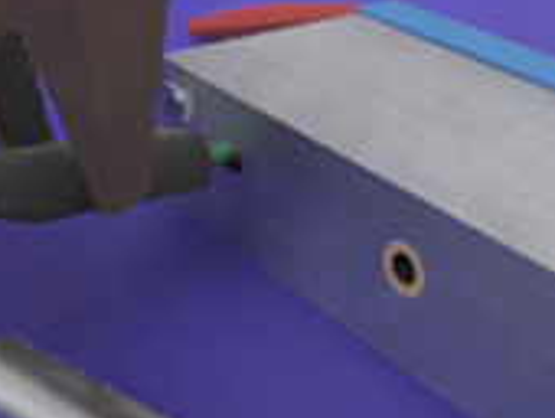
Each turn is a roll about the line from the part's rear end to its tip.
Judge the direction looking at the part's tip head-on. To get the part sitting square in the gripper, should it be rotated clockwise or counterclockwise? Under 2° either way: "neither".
Counterclockwise
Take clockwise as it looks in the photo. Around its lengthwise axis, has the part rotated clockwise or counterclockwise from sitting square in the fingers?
Counterclockwise
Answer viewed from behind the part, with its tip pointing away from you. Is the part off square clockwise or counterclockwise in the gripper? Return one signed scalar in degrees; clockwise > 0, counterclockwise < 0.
-10
